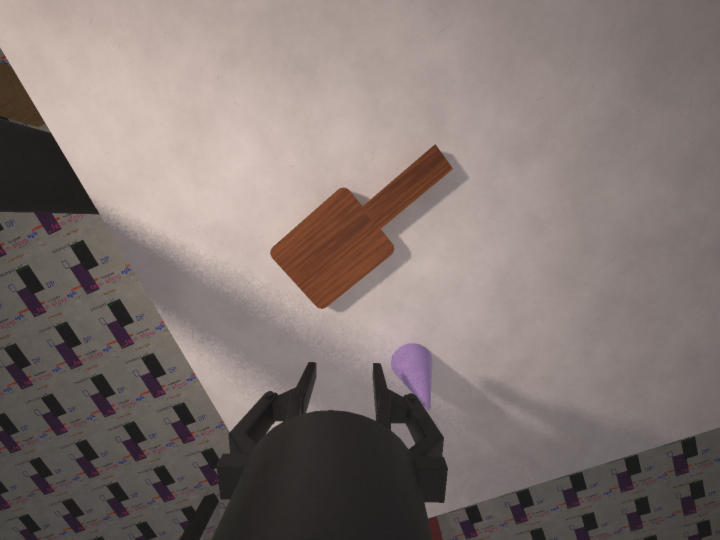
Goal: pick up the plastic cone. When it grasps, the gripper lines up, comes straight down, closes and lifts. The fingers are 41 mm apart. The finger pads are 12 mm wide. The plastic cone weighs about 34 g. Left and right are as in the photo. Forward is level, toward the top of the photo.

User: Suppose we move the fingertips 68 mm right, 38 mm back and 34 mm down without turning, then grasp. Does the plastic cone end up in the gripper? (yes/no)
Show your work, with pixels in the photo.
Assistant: Open fingertips: [400, 386] and [446, 386]
Their height above the table: 45 mm
Way in: clear.
The fingers overlap it by 22 mm from their tips.
Width at the pads: 15 mm
Once gripped, the pads press on it about 15° from head-on.
Weight: about 34 g
Center of mass: [415, 372], 3 mm horizontally from the middle of where it's gripped
The pads can hold that.
Answer: yes
